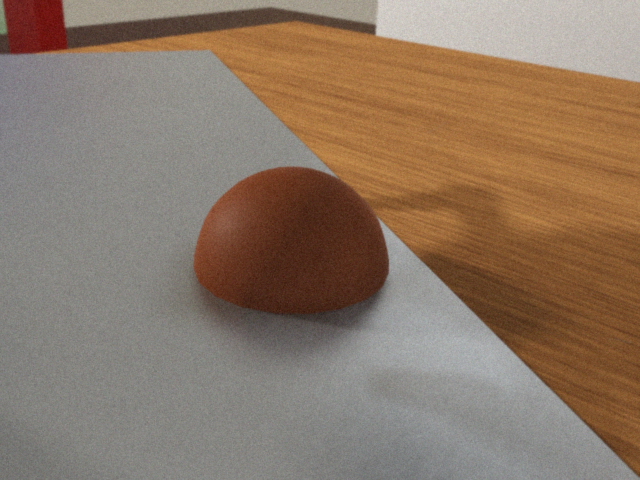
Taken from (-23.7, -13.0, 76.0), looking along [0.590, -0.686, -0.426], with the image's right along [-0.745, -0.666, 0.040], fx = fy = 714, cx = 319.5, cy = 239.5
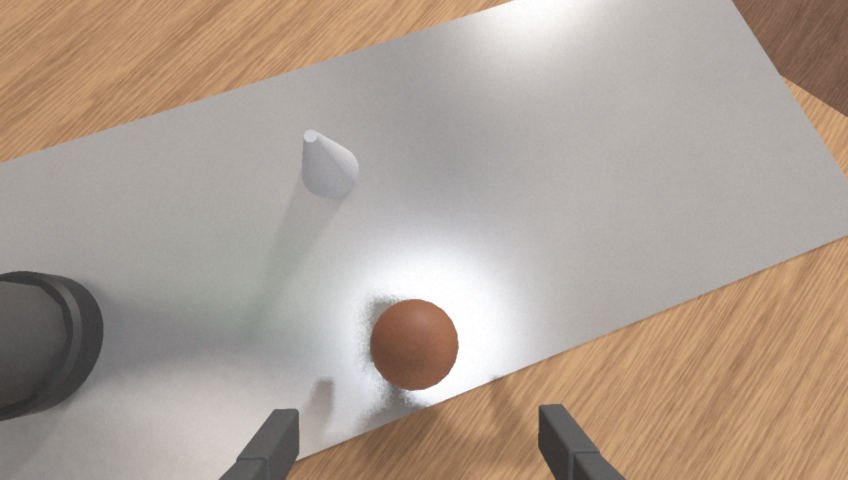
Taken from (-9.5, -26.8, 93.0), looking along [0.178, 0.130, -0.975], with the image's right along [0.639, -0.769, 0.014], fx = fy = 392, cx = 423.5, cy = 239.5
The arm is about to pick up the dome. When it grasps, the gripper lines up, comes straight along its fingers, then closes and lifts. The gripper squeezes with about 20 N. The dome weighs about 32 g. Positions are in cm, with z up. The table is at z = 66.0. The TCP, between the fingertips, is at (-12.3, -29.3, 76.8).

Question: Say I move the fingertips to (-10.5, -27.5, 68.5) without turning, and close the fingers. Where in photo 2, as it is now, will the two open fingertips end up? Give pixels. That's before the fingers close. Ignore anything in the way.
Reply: (340, 350) and (491, 348)

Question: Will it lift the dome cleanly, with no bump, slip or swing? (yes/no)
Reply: no
